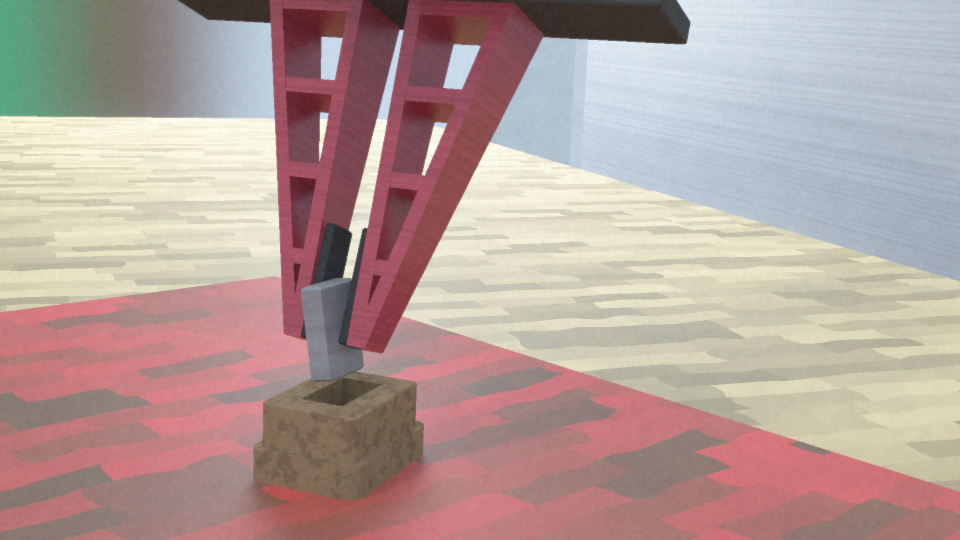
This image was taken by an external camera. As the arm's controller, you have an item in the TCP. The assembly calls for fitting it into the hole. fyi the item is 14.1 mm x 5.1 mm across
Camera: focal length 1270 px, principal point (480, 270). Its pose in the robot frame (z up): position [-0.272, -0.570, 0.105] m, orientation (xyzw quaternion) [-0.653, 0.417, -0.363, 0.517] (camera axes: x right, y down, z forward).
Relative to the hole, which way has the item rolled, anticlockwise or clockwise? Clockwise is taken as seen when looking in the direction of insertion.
clockwise

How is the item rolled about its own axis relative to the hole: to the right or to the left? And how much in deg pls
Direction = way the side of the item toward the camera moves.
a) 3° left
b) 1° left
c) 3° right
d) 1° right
a

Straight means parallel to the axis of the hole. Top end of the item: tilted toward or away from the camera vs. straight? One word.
away

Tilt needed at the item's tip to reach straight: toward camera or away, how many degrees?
Away, 6°

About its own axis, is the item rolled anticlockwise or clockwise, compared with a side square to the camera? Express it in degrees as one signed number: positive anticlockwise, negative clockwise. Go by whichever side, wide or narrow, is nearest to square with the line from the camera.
-34

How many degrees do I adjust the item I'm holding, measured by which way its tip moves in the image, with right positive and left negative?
-8°

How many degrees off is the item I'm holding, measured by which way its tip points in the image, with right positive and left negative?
8°

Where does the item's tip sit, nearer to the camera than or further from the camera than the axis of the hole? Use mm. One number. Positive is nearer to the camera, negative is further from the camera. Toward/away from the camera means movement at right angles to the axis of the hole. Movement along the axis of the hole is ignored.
4.1

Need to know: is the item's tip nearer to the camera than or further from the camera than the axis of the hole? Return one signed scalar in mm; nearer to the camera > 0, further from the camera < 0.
4.1

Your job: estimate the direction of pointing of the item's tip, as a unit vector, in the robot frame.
[-0.03, -0.17, -0.99]

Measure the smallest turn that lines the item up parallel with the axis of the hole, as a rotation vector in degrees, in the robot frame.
[10, -2, 0]

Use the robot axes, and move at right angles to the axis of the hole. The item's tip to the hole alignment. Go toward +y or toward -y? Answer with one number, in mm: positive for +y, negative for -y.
1.1
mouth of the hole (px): (342, 391)
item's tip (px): (338, 375)
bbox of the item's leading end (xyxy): [316, 369, 360, 382]
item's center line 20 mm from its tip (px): (328, 288)
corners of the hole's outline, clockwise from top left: (300, 398), (342, 377), (382, 384), (342, 406)
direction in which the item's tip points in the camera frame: [0.10, 0.99, 0.11]
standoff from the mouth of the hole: 4.9 mm
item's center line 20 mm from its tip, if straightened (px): (340, 289)
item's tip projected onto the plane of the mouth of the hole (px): (338, 396)
